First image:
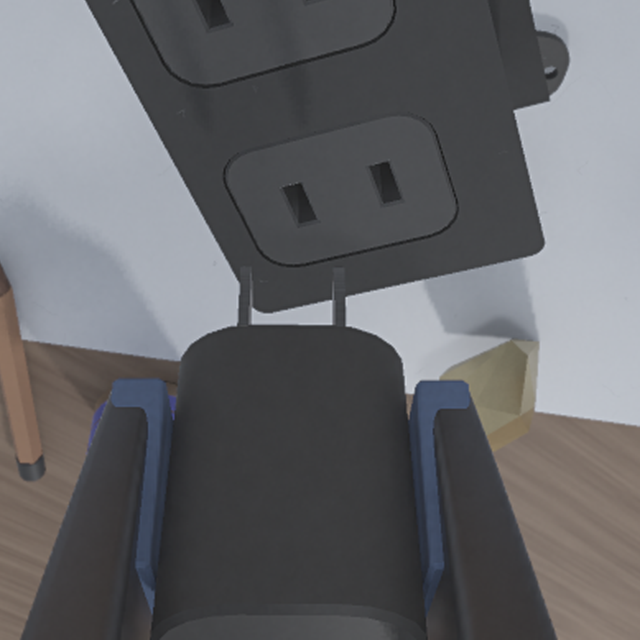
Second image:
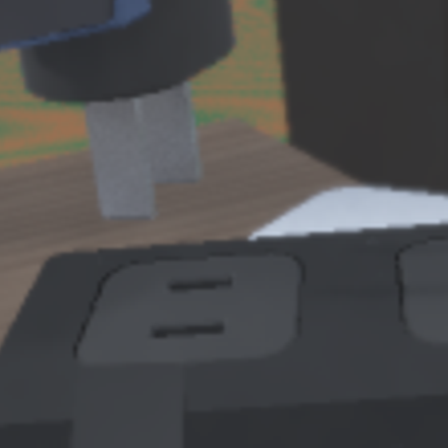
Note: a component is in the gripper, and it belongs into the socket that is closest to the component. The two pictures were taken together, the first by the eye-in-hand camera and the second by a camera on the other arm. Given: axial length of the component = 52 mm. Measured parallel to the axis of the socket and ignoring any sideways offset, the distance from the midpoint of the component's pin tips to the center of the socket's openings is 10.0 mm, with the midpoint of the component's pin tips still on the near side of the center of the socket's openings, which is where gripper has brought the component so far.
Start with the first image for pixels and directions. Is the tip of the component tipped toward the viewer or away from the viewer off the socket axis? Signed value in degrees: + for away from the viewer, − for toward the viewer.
-1
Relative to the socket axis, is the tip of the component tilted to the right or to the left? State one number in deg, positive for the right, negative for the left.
0
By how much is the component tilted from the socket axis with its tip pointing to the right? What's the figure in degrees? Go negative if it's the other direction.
0
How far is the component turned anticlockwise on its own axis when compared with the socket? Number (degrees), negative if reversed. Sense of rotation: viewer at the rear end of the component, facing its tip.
-19
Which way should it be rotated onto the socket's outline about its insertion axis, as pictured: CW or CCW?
CCW
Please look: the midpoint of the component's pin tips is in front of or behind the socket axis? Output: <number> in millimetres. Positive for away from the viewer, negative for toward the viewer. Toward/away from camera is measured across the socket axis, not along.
7
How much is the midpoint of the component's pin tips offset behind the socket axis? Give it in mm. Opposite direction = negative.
7
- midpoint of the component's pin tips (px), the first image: x=292, y=280
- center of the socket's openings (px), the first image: x=342, y=195
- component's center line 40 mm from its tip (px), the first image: x=289, y=547
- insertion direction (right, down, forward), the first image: [0.00, -0.68, 0.74]
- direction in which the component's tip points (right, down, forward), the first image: [0.01, -0.69, 0.73]
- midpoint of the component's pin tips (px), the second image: x=154, y=199
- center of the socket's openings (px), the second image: x=194, y=305
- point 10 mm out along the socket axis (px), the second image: x=183, y=223
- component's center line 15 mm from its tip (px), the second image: x=135, y=74
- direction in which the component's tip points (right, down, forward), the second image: [0.11, 0.92, 0.38]
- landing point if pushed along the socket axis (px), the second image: x=165, y=277
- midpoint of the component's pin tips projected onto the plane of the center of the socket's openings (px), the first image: x=292, y=230
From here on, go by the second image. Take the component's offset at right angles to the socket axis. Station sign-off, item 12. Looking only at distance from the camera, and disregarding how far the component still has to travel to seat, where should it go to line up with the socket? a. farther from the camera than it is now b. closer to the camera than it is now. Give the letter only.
b
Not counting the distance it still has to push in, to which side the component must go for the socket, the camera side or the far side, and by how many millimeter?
To the camera side, 9 mm.
